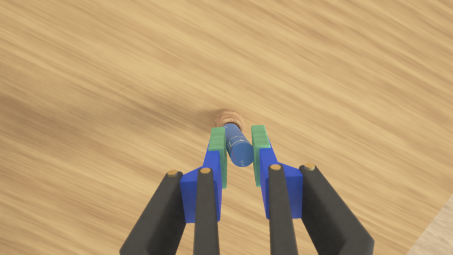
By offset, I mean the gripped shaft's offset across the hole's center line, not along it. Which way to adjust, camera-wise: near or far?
Far.
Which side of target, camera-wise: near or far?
Near.
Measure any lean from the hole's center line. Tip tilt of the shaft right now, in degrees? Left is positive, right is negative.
+8°
